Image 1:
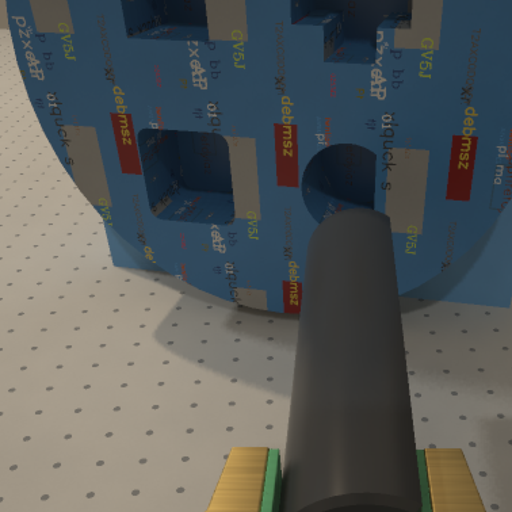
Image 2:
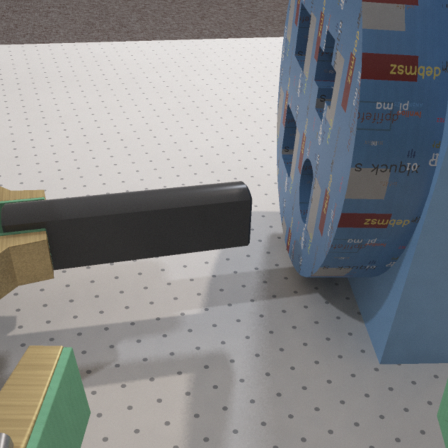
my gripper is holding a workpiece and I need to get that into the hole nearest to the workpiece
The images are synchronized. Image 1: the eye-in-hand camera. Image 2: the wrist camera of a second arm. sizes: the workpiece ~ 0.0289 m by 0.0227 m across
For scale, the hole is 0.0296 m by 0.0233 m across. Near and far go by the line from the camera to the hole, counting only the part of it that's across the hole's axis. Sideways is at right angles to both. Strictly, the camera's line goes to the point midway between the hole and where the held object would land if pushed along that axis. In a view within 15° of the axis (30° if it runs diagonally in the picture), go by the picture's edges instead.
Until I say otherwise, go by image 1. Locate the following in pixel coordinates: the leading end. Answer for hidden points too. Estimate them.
(358, 254)
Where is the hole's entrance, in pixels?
(347, 191)
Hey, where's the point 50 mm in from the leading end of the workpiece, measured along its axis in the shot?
(360, 364)
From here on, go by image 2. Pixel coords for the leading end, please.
(246, 213)
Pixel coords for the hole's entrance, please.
(306, 191)
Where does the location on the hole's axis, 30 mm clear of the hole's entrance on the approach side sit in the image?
(240, 189)
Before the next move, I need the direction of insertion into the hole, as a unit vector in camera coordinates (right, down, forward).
[0.99, 0.00, 0.14]
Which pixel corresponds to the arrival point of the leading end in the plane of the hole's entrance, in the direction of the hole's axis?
(307, 214)
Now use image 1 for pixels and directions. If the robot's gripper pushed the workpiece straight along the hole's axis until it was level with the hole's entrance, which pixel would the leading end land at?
(373, 215)
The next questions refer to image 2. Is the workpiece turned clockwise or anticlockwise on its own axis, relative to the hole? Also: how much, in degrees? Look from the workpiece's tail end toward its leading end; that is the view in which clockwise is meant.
0 deg
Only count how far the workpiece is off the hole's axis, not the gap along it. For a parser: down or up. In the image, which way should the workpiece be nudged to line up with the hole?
up
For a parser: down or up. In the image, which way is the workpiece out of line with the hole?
down
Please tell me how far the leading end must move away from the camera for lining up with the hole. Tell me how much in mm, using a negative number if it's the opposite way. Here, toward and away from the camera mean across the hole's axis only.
3.6
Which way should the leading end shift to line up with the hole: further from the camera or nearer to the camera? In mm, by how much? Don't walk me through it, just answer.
further, 3.6 mm
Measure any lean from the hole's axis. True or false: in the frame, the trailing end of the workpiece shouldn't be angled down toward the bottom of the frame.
True
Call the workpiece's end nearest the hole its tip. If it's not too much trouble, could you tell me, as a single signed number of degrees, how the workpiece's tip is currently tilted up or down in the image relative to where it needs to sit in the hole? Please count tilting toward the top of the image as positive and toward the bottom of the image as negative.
+7°
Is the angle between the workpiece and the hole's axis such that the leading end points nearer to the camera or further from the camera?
further
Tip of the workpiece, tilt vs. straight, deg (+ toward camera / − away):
-8°
